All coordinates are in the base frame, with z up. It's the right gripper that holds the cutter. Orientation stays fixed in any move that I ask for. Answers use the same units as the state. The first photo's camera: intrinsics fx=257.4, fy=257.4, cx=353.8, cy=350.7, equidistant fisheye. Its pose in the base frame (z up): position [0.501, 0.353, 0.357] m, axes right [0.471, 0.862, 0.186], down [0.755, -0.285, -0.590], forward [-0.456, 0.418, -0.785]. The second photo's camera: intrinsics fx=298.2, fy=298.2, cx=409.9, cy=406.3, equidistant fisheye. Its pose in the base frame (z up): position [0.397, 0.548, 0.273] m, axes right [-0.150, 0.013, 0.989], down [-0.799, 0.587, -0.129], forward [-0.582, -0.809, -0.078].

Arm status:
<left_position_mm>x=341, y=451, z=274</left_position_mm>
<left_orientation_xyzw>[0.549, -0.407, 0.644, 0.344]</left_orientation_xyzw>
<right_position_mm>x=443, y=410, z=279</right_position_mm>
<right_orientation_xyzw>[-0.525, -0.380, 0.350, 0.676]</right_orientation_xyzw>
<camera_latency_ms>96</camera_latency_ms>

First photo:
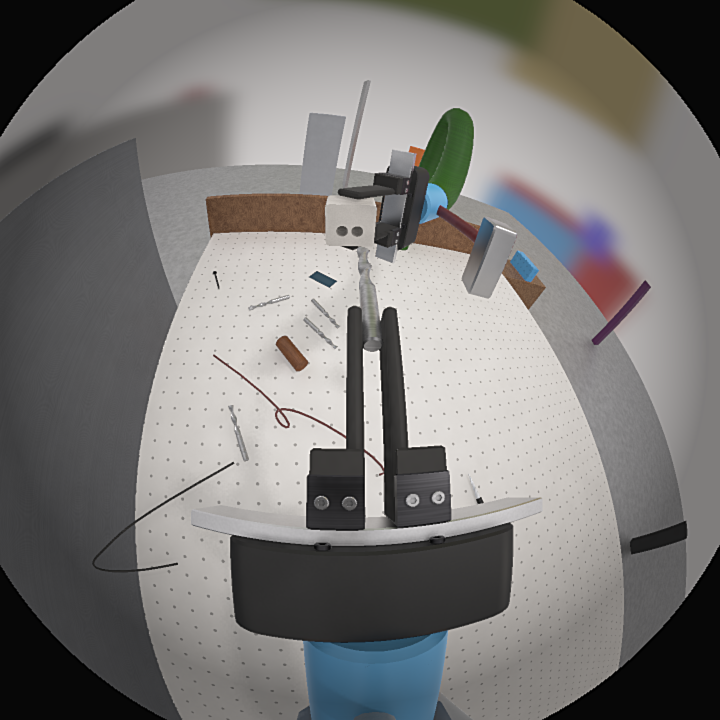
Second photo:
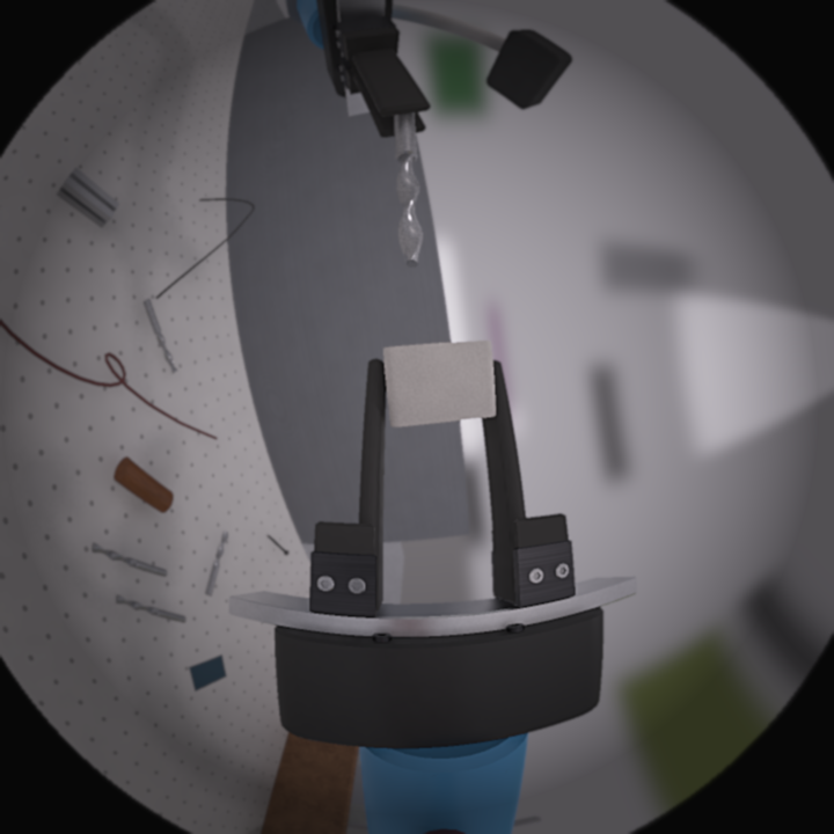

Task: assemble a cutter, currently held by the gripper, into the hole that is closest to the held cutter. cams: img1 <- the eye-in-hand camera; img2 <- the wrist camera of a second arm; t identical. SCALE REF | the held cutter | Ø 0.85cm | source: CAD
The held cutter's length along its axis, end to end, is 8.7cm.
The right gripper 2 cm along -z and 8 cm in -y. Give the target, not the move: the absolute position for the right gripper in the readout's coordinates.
x=443, y=330, z=259
